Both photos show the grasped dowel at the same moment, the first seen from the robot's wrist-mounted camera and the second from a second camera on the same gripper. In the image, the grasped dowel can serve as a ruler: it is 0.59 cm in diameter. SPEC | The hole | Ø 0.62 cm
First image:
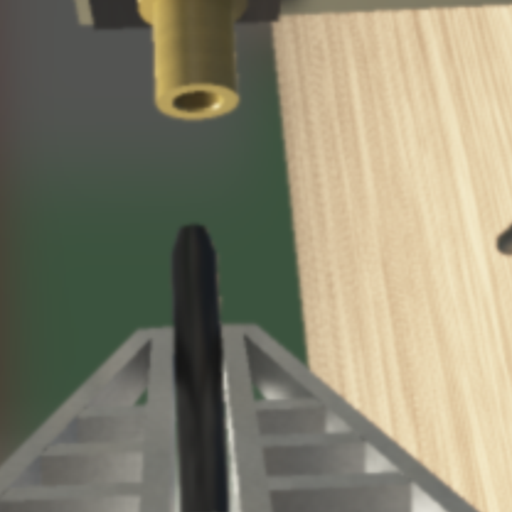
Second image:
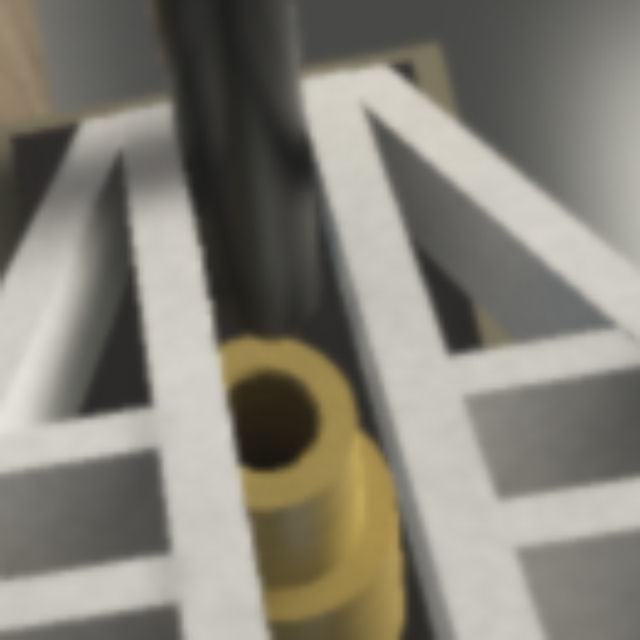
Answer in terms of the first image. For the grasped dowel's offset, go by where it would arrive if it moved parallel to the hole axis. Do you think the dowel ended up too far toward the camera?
Yes
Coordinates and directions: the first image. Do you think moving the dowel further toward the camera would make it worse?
Yes
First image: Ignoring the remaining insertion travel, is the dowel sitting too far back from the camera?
No.
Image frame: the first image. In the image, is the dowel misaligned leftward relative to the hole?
Yes
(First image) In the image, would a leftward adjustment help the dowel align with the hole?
No
